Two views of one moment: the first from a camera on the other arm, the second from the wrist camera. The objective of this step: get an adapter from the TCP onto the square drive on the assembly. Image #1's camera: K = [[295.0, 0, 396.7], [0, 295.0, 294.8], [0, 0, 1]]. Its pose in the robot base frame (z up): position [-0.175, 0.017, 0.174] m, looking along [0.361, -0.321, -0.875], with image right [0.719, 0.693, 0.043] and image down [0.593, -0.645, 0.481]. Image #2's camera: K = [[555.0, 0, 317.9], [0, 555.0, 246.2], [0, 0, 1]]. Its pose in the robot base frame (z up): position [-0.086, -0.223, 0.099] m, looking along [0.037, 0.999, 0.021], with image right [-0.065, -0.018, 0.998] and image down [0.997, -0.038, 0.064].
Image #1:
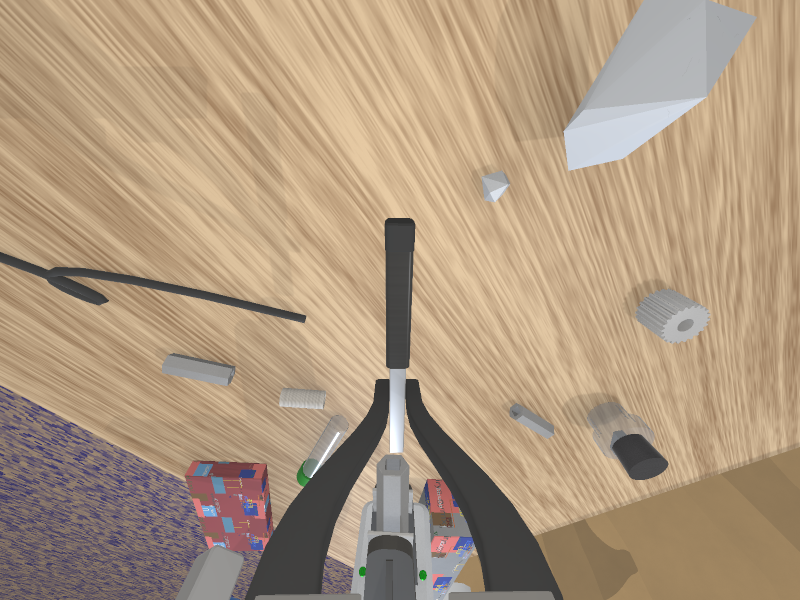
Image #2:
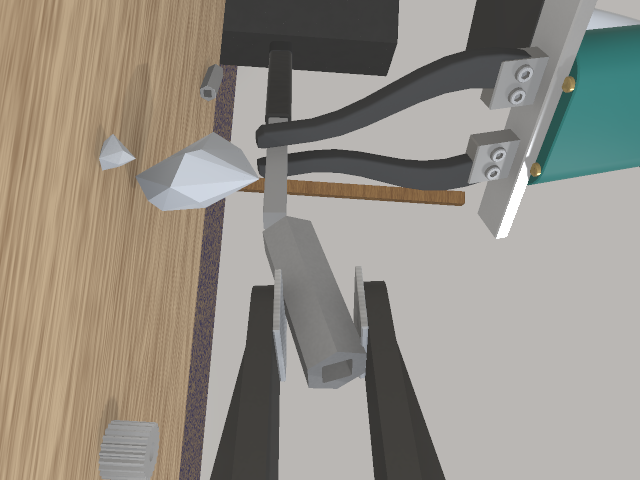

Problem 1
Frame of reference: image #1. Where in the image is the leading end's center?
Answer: (392, 464)
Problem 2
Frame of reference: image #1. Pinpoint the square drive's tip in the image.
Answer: (396, 446)
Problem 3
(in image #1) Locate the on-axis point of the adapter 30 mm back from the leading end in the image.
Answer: (392, 520)
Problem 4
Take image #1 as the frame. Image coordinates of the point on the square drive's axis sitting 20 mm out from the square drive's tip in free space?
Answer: (395, 474)
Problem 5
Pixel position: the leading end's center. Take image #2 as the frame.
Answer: (287, 235)
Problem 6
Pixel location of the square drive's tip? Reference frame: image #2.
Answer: (274, 220)
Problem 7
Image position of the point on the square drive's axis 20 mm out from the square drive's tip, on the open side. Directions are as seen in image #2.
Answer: (272, 275)
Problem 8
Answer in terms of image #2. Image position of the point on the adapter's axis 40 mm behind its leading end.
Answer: (333, 360)
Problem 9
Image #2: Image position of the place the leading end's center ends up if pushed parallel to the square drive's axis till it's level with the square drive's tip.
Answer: (287, 216)
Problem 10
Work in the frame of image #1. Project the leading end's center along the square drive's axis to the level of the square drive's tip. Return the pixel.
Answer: (392, 453)
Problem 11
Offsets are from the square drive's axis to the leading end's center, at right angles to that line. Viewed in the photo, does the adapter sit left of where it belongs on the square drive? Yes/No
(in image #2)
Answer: No
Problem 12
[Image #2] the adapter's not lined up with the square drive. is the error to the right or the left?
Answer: to the right
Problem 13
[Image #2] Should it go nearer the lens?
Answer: No
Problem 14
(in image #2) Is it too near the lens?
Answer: Yes
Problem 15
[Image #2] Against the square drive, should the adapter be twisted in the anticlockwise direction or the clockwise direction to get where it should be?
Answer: clockwise
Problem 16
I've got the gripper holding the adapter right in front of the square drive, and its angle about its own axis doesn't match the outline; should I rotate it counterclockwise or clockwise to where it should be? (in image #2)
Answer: Rotate it 3° clockwise.
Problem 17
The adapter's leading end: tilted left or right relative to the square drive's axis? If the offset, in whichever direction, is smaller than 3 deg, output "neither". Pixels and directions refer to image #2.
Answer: Left
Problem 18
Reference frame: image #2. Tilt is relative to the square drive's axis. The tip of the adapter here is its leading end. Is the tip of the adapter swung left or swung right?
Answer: It's swung left.
